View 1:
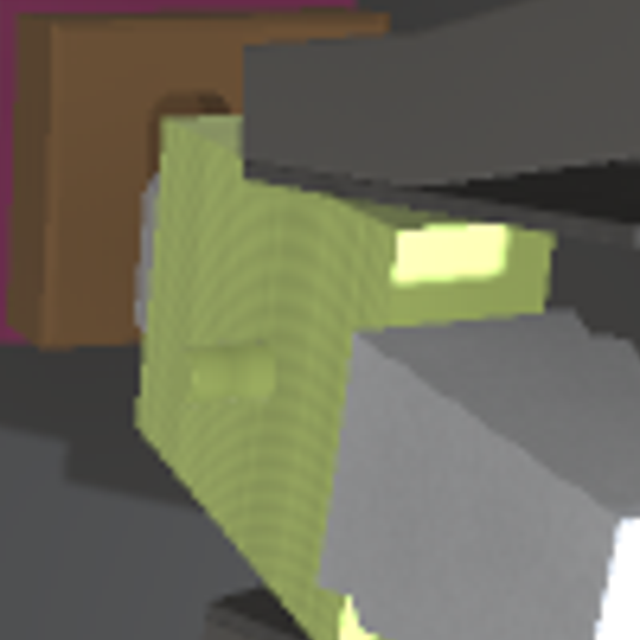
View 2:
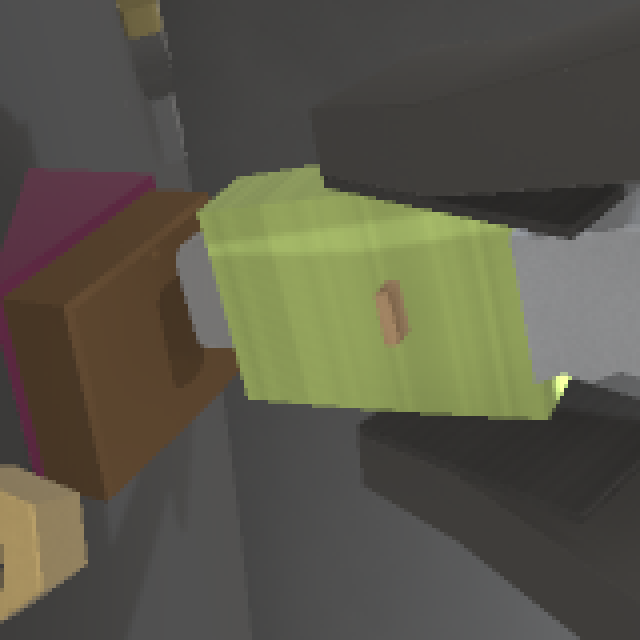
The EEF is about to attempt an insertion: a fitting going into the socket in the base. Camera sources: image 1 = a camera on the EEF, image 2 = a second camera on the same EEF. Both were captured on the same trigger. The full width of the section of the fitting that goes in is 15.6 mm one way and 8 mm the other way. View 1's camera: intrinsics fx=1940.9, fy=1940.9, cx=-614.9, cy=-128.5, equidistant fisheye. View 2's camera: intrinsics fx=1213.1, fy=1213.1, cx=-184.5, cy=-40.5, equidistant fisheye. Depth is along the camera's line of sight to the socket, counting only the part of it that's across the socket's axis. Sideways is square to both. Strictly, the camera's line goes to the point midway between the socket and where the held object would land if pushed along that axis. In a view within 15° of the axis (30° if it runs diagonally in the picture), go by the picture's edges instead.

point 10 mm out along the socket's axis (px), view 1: [233, 197]
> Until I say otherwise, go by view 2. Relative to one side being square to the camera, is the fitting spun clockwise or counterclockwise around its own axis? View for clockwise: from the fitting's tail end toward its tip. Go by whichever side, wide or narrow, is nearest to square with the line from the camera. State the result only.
counterclockwise
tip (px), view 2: [201, 289]
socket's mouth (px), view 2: [182, 331]
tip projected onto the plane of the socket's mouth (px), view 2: [182, 288]
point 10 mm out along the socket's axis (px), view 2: [244, 337]
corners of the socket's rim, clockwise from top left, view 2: [155, 294], [187, 266], [206, 365], [175, 395]
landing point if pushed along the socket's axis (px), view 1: [165, 243]
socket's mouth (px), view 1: [188, 180]
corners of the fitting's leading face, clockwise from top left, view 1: [147, 170], [223, 166], [208, 325], [132, 330]
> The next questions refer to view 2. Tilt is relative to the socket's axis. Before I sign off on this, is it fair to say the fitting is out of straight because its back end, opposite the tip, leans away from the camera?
No
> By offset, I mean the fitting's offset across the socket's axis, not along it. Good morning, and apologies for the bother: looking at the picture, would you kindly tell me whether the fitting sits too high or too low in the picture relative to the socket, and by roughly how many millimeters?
Too high, by 5.9 mm
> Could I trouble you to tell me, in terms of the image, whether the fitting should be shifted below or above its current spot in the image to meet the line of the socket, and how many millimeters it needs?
Below, 5.9 mm
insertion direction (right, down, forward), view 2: [-0.63, 0.10, 0.77]
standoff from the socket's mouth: 3.1 mm
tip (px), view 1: [178, 249]
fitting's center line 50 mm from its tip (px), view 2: [552, 273]
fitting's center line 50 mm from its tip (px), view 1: [455, 453]
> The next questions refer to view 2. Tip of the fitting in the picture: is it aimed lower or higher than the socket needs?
lower
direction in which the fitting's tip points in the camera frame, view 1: [0.00, -0.10, 1.00]
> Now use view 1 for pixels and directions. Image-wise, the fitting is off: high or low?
Low
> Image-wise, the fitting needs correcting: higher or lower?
Higher
